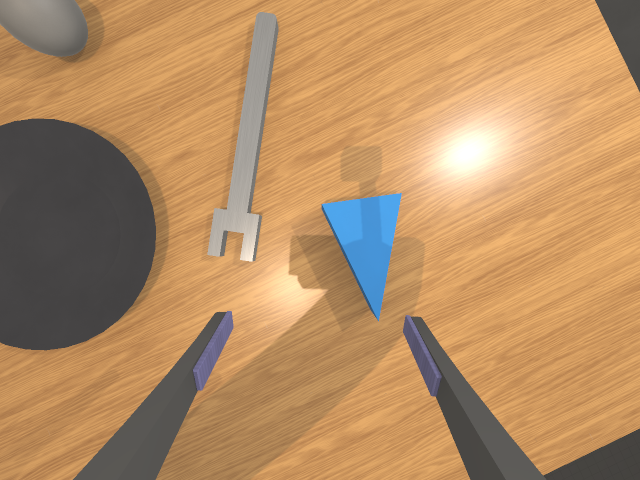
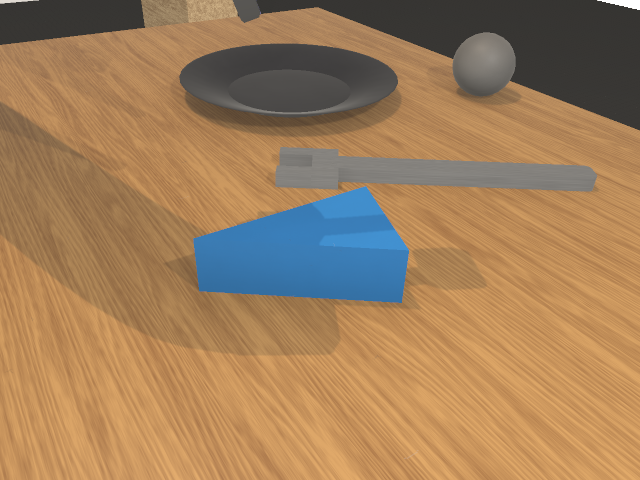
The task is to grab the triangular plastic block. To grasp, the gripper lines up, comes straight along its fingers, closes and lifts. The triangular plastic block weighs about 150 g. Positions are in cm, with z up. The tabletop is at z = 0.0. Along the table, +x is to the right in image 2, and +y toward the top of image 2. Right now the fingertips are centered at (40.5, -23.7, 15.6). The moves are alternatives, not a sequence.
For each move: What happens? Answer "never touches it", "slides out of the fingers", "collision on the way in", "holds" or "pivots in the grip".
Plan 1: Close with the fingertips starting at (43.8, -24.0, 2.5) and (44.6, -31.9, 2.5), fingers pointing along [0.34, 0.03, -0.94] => holds
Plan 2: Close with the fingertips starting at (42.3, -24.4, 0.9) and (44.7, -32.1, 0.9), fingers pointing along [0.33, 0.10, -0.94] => holds
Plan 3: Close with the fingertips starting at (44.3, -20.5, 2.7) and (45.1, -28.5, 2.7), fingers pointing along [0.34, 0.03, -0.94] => collision on the way in
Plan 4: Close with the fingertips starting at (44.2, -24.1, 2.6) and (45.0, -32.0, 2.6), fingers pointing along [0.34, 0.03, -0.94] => holds
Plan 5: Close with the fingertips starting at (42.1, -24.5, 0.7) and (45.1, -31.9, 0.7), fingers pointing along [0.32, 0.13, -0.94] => holds
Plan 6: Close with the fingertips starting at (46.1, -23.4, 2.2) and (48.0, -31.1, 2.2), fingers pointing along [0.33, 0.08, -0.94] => holds
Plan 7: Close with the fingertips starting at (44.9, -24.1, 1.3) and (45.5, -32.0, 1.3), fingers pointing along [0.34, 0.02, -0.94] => holds
